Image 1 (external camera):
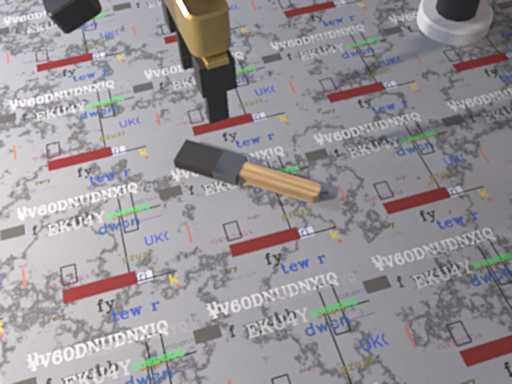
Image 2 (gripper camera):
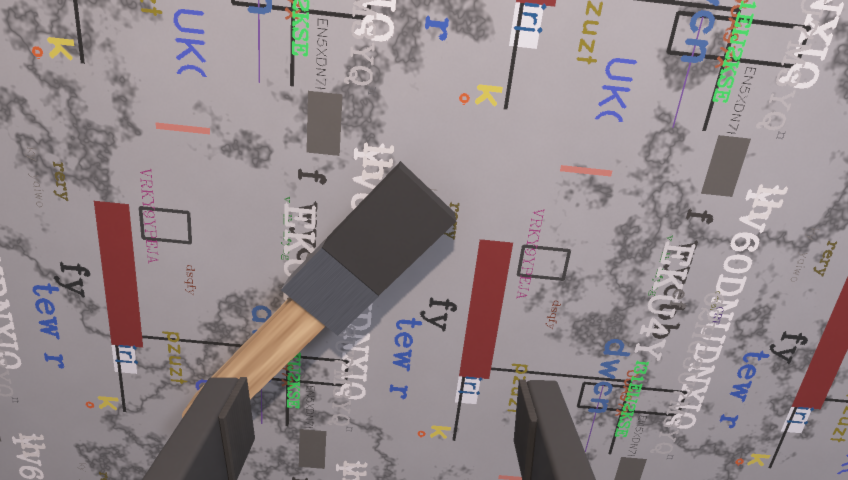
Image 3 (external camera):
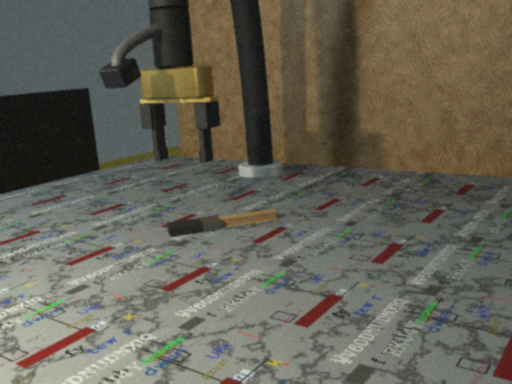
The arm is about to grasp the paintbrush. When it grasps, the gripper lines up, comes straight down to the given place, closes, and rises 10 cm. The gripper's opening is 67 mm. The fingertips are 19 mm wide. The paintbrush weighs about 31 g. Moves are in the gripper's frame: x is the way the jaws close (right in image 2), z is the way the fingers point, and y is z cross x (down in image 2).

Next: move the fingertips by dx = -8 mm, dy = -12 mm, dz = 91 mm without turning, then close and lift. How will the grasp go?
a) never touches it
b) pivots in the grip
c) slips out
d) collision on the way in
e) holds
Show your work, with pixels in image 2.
Open fingertips: (299, 238) and (461, 239)
Their height above the table: 5 mm
Way in: clear.
The fingers overlap it by 8 mm from their tips.
Width at the pads: 60 mm
Once gripped, the pads press on it head-on.
Weight: about 31 g
Center of mass: (314, 304), 38 mm horizontally from the middle of where it's gripped
The pads can hold that.
Answer: e

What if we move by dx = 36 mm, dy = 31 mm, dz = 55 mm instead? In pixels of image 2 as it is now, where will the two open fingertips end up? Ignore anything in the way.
(402, 380) and (580, 381)

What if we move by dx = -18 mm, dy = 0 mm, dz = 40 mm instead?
(234, 327) and (439, 329)

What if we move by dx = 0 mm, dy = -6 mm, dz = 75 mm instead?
(311, 268) and (485, 270)

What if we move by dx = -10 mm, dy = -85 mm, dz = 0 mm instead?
(154, 52) and (496, 54)
